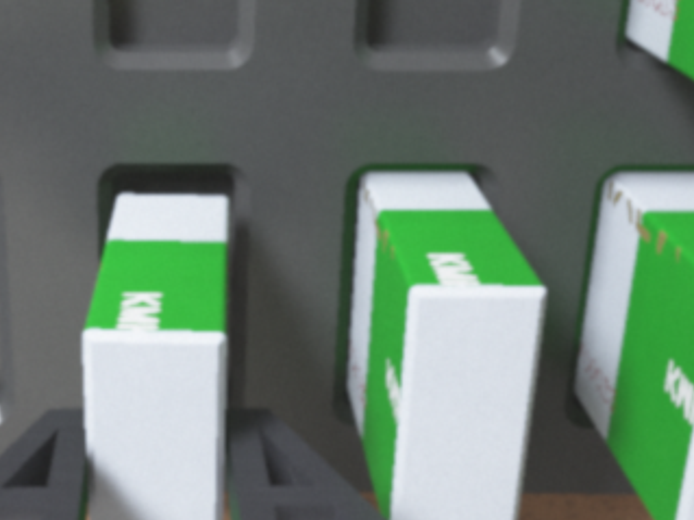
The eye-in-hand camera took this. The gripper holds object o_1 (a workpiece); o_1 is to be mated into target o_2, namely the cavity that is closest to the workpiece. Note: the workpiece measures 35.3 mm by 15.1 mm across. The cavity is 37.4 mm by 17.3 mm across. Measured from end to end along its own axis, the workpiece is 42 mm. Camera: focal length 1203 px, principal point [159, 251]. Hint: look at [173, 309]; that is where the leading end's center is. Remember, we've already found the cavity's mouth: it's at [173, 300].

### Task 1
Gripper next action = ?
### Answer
Tilt the workpiece's back end 2° right, pivoting on its leading end. Then slide it straight in.
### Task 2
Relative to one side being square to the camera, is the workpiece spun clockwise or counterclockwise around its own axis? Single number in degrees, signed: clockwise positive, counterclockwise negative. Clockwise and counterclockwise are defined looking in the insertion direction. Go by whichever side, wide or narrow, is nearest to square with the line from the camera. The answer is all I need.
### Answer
-6
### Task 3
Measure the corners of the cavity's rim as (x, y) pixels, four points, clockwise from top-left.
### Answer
[110, 176], [236, 176], [231, 414], [115, 413]
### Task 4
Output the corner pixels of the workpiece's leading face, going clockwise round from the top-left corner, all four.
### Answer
[124, 198], [222, 200], [218, 412], [128, 409]
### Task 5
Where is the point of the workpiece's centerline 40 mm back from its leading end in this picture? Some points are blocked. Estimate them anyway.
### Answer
[155, 467]
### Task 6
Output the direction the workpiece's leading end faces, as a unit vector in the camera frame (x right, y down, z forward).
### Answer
[0.06, -0.40, 0.91]
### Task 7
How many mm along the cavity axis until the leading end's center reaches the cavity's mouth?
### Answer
2 mm
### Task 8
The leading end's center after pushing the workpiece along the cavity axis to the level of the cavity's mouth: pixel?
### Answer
[173, 304]
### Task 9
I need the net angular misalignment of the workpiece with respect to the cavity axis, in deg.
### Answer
3°
